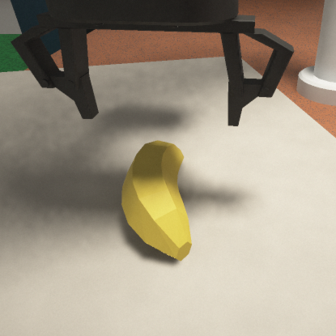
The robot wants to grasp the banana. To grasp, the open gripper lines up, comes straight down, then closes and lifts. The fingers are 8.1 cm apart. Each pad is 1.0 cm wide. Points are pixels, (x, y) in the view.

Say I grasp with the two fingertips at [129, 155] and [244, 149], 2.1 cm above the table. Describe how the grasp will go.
It slips out of the fingers as they lift.
